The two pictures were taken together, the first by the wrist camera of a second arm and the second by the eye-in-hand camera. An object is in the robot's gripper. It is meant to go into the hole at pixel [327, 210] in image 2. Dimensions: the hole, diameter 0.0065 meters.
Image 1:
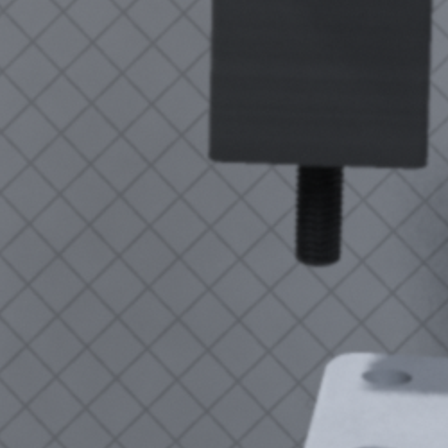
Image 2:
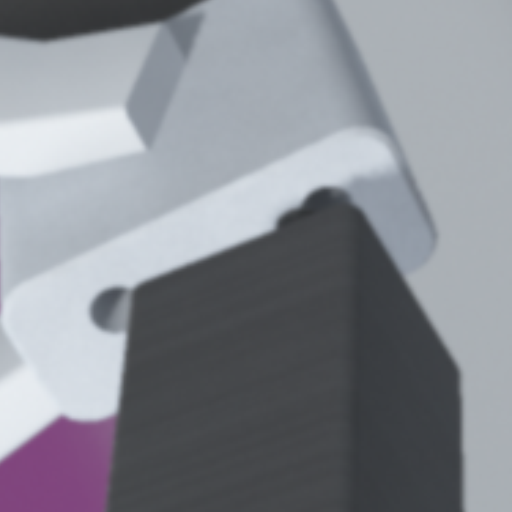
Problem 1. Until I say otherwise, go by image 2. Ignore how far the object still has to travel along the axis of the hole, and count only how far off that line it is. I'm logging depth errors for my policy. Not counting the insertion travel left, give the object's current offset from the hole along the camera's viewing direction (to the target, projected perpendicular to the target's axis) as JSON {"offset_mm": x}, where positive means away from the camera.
{"offset_mm": -9.0}

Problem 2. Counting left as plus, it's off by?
3.2 mm

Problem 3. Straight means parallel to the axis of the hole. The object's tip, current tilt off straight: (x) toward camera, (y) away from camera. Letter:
x

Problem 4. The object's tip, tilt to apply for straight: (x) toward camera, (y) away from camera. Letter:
y

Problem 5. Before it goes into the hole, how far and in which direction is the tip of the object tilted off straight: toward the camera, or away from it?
2° toward the camera

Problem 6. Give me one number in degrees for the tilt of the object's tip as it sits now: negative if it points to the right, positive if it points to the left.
-12°

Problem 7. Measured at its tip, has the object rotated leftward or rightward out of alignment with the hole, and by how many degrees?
Rightward, 12°
